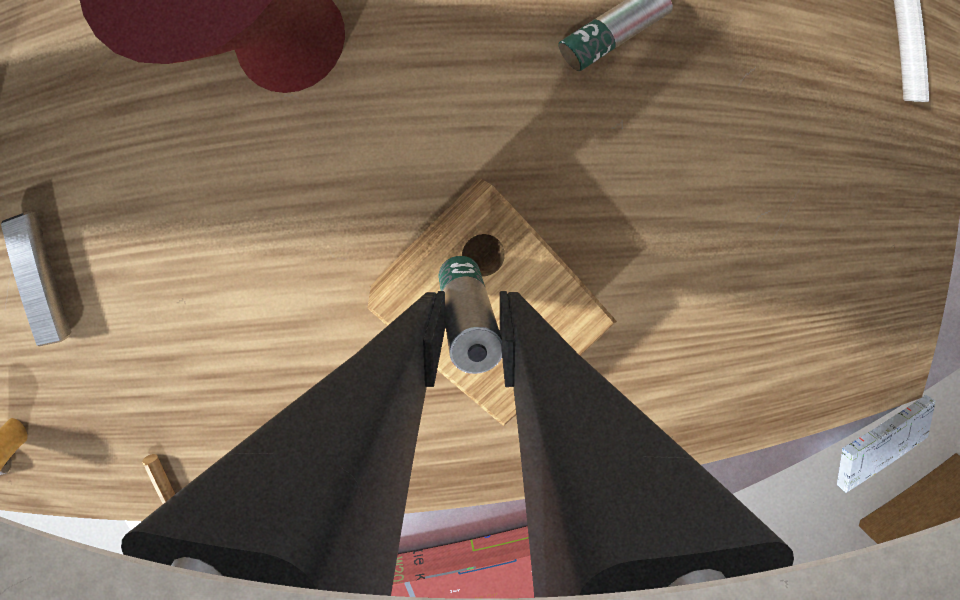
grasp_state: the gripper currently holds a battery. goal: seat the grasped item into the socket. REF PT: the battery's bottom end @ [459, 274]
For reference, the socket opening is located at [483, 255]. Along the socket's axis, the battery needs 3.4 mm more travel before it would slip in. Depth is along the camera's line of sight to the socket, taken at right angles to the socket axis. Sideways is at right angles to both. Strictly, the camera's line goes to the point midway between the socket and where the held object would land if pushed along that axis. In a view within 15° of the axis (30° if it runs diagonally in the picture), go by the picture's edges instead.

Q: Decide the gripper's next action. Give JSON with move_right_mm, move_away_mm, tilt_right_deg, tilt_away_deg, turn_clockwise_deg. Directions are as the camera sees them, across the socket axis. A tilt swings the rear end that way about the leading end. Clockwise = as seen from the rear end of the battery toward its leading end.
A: {"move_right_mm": 10.5, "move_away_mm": -0.8, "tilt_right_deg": 5, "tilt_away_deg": -6, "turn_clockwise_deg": 0}
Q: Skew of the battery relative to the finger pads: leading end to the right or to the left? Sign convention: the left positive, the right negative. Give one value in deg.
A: 7.3
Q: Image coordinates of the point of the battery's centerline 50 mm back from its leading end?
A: [477, 351]
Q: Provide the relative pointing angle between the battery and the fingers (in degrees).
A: 12.4°
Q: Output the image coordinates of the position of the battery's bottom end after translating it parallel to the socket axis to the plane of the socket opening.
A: [458, 272]
